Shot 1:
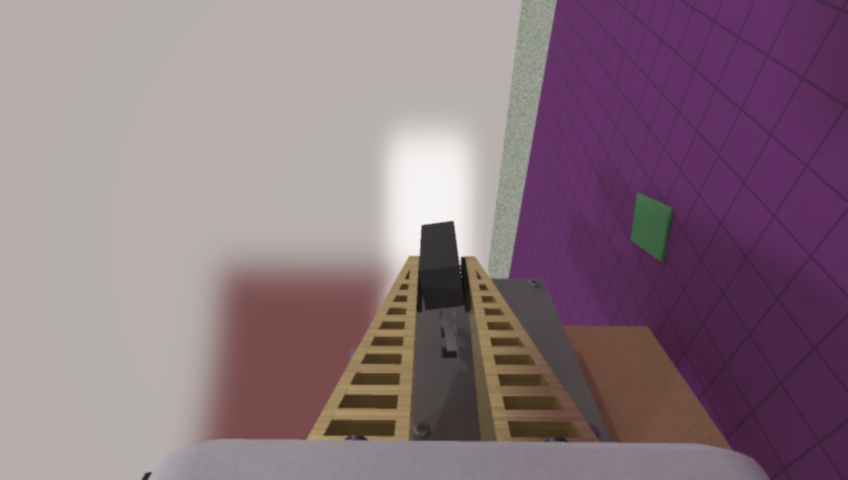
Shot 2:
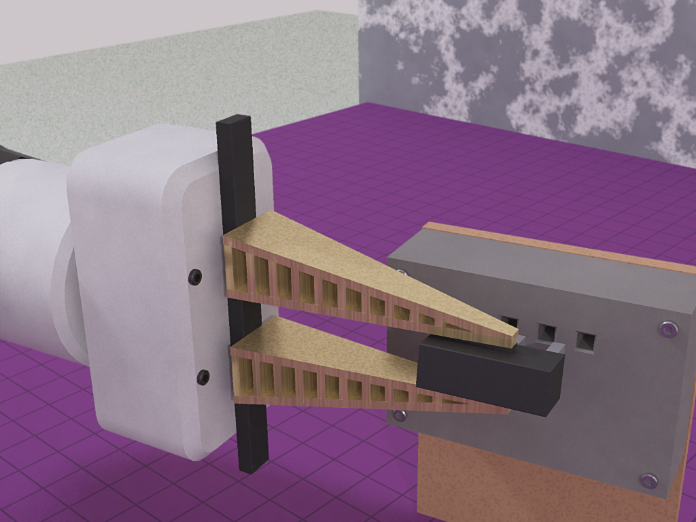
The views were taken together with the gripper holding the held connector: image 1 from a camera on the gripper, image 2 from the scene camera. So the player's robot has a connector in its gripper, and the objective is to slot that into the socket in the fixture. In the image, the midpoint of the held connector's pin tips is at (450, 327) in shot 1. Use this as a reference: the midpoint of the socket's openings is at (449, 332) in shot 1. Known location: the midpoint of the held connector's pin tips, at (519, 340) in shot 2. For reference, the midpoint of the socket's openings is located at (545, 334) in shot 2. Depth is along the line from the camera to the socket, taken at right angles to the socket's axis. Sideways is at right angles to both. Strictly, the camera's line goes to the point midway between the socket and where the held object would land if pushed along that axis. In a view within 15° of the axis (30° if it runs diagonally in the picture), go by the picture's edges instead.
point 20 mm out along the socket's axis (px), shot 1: (450, 290)
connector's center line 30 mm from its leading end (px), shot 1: (440, 259)
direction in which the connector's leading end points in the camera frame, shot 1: [0.15, 0.89, 0.42]
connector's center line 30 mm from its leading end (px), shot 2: (488, 371)
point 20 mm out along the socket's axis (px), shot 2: (524, 362)
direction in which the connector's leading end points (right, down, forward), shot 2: [0.44, -0.22, 0.87]
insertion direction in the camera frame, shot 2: [0.47, -0.35, 0.81]
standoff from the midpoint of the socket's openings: 6.9 mm
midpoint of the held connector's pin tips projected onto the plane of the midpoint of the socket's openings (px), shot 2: (526, 331)
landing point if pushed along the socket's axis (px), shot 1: (450, 341)
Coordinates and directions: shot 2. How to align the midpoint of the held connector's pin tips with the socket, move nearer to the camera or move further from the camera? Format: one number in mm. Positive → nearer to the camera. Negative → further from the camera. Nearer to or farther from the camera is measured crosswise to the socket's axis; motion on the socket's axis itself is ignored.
+3.2
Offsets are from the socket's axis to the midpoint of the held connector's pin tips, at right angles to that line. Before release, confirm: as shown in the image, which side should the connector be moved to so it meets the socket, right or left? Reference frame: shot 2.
Right
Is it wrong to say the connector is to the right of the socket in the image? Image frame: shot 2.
Yes
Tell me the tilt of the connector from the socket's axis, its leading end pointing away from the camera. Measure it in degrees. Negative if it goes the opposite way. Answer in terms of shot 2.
+8
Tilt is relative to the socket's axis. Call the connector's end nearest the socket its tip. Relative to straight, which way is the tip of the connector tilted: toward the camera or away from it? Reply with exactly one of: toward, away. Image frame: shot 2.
away
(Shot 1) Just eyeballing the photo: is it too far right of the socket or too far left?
It's too far right.
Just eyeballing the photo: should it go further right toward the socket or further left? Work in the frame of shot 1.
It should go further left.
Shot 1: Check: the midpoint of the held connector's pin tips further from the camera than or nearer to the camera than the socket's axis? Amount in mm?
nearer, 5.8 mm
